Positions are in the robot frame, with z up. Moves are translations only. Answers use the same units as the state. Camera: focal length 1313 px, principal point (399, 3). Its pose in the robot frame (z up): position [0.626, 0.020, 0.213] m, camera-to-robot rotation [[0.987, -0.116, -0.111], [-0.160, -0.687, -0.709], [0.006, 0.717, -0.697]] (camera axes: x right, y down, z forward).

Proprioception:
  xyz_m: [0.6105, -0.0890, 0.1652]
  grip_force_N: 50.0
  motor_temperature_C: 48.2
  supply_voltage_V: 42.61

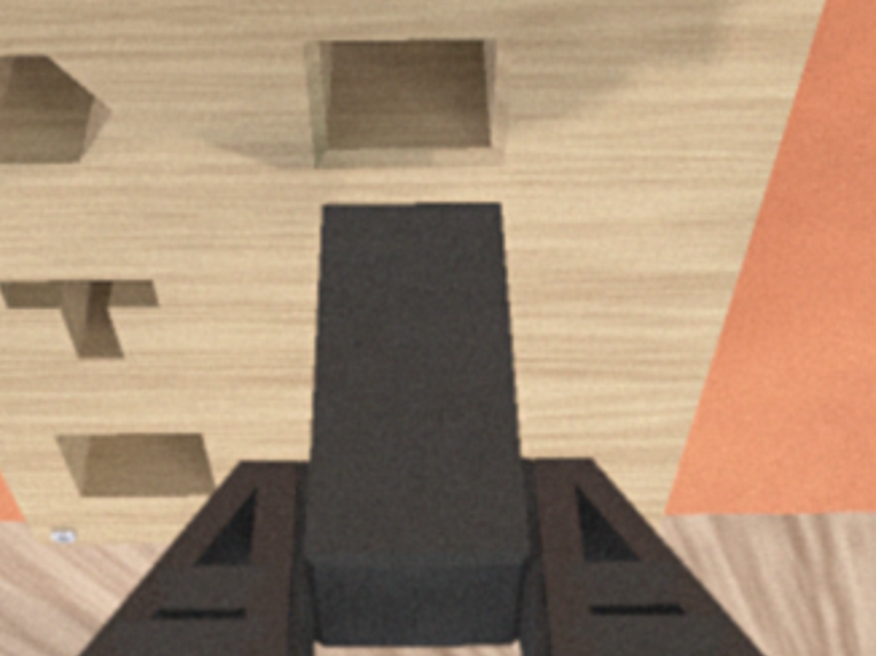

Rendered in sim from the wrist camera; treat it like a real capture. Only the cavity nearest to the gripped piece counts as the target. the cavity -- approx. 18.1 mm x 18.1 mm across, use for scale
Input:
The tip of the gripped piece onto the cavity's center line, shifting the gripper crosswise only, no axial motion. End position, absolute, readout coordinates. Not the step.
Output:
[0.6111, -0.0842, 0.1652]
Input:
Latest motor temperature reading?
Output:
48.2 C
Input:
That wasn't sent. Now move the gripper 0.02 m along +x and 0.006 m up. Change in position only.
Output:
[0.0200, 0.0000, 0.0060]
